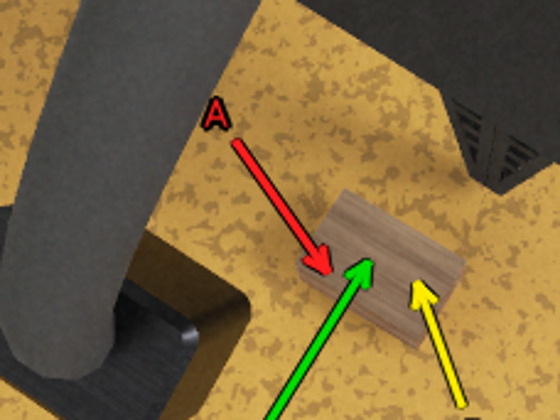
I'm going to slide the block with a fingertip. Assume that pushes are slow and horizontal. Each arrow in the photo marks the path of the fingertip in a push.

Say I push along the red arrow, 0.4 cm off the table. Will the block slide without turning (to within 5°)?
No
